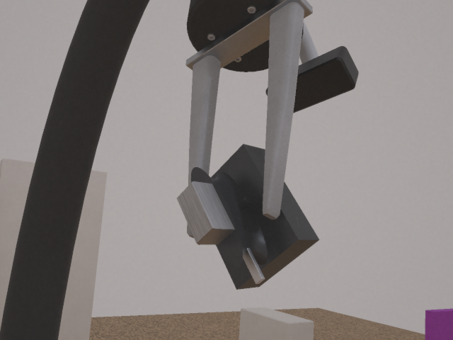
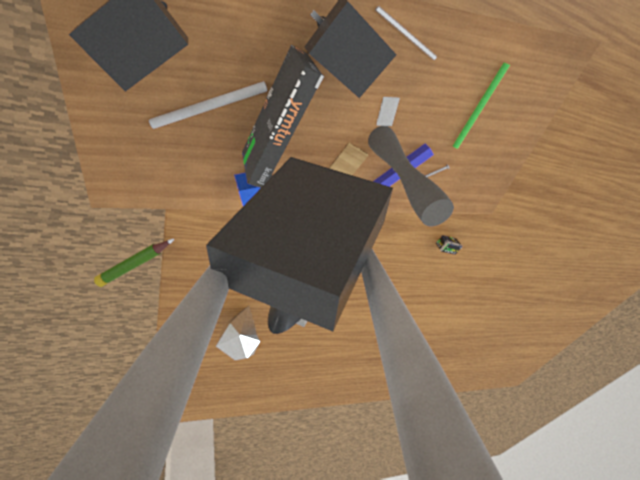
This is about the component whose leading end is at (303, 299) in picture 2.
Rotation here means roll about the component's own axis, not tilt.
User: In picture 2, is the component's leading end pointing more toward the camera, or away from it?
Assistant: away
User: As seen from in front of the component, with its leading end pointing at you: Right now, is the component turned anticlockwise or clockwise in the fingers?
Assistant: anticlockwise
